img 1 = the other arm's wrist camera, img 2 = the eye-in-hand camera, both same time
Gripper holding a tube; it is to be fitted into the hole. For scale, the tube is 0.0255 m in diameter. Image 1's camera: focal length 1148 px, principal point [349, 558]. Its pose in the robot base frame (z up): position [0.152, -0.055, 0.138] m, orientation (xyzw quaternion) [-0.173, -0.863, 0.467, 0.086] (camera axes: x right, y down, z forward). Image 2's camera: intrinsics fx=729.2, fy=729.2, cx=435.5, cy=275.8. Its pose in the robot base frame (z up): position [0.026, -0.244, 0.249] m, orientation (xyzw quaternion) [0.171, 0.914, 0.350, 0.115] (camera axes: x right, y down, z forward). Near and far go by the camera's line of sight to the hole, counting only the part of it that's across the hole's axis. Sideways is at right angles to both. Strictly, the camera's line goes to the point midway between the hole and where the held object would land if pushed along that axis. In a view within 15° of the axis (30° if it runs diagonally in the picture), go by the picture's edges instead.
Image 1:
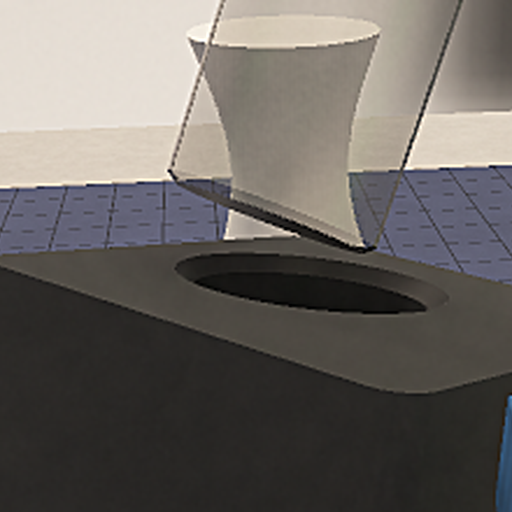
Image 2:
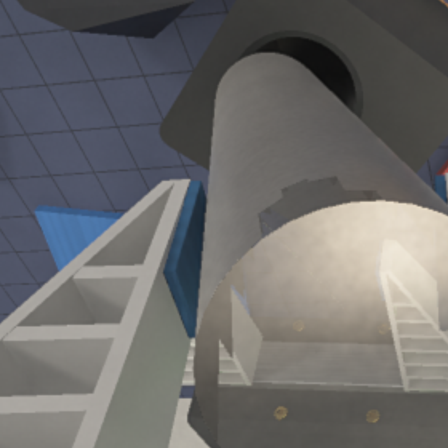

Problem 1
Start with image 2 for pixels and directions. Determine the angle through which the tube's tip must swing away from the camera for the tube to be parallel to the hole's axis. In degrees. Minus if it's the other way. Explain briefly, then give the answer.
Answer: Tip at [270, 107]
50 mm back along its center line: [286, 148]
If it were straight, that would be at [229, 205]
The difference has a component of 68.2 px closer to the camera
At about 4.88 px/mm, that's 68.2 / 4.88 = 14.0 mm
Its tail end leans asin(14.0 / 50) = 16° that way, so its tip points farther from the camera
So: -16

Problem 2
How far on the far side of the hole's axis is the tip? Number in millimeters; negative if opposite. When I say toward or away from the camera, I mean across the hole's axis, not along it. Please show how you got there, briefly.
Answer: Image 2: tip at [270, 107], hole at [297, 97]
Image 1: tip at [270, 219], hole at [313, 280]
Let g be the gap along the axis, d the offset away from image 2's camera, and s the offset to the right in image 2
s ≈ -5.1 mm
In image 2 it looks 4.6 mm out along the axis: 0.36 g + 0.93 d + 0.03 s = 4.6
In image 1 it looks 6.4 mm out along the axis: 0.98 g - 0.16 d - 0.08 s = 6.4
Solving: g = 6.5 mm, d = 2.6 mm
So: 2.6

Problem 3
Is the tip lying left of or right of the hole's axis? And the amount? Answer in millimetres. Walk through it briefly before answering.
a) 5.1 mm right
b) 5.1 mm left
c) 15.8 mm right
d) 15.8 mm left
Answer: Tip at [270, 107], hole at [297, 97]
Gap along the axis ≈ 6.5 mm
Pushed straight in, it lands at [274, 98]
Its miss has a component of 21.2 px left
Scale that way ≈ 4.19 px/mm
Offset = 21.2 / 4.19 = 5.1 mm
So: b

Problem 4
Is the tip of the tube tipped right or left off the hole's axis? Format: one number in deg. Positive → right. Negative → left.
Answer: -7

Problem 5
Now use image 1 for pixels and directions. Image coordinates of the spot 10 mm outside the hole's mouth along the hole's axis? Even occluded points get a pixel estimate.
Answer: [322, 193]

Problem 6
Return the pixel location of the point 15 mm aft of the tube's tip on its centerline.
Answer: [313, 90]

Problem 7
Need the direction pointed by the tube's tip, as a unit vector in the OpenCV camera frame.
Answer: [-0.34, 0.92, 0.19]

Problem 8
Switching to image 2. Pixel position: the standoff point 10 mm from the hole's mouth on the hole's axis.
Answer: [292, 112]

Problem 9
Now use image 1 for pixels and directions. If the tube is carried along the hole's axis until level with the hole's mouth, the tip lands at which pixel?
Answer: [265, 275]

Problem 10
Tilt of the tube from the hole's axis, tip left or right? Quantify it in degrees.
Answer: 13° left

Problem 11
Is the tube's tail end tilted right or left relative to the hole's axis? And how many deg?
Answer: 13° right
